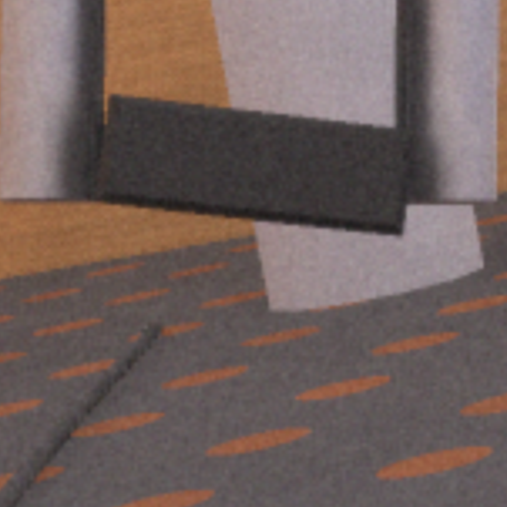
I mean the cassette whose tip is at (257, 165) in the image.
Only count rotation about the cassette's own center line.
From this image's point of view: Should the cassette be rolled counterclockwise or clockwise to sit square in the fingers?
counterclockwise
